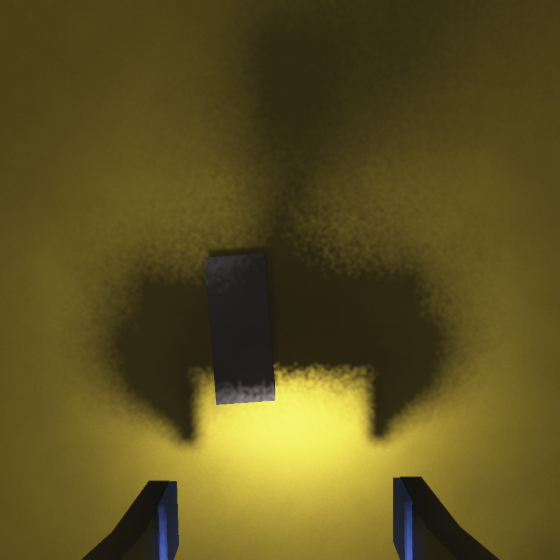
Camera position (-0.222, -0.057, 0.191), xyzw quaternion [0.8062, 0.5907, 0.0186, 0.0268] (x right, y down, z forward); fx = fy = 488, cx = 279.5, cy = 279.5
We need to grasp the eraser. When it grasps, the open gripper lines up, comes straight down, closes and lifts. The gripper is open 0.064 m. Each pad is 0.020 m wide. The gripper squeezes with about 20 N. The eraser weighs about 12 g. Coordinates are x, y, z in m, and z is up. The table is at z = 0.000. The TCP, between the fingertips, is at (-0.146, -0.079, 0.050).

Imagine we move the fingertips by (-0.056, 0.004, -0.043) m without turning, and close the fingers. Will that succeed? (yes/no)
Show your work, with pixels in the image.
Open fingertips: (164, 312) and (333, 309)
Their height above the table: 0.007 m
Way in: clear.
The fingers overlap it by 0.005 m from their tips.
Width at the pads: 0.022 m
Once gripped, the pads press on it head-on.
Weight: about 12 g
Center of mass: (241, 327), 0.006 m horizontally from the middle of where it's gripped
The pads can hold that.
Answer: yes

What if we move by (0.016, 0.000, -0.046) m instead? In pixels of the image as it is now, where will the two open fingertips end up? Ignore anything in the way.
(215, 486) and (377, 483)
